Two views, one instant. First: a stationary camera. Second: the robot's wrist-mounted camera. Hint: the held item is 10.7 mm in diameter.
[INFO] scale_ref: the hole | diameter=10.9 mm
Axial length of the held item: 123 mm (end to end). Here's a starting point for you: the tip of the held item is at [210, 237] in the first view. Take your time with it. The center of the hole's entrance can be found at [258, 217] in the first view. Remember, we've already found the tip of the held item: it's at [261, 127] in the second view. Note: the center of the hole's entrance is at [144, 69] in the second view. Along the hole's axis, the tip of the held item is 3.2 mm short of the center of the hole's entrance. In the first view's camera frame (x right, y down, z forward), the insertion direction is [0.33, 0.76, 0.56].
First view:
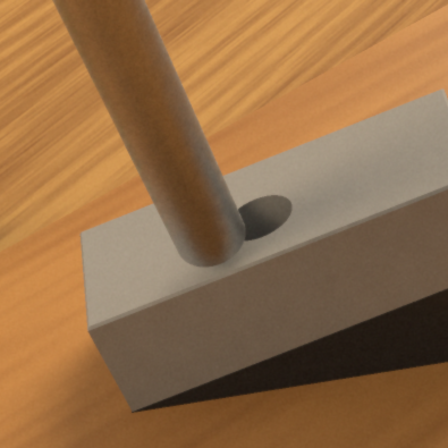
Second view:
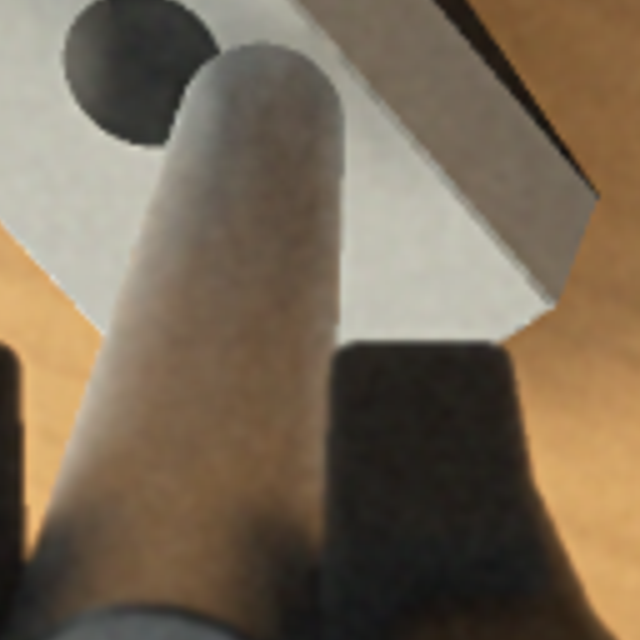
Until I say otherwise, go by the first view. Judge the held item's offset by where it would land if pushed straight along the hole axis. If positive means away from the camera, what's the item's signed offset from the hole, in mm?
-4.2 mm
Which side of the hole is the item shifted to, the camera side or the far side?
The camera side, 4.2 mm.
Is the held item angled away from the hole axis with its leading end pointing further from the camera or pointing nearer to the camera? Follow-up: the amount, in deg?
20° further
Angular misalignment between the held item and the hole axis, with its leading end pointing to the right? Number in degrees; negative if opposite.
-1
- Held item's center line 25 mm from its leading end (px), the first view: [162, 135]
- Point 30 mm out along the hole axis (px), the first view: [182, 56]
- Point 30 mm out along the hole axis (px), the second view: [5, 274]
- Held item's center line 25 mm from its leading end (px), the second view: [249, 196]
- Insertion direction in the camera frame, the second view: [0.22, -0.53, 0.82]
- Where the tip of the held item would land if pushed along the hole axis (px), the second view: [273, 107]
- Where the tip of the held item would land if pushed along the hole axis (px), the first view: [218, 253]
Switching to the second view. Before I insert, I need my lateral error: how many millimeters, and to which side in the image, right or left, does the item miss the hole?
8.6 mm, right
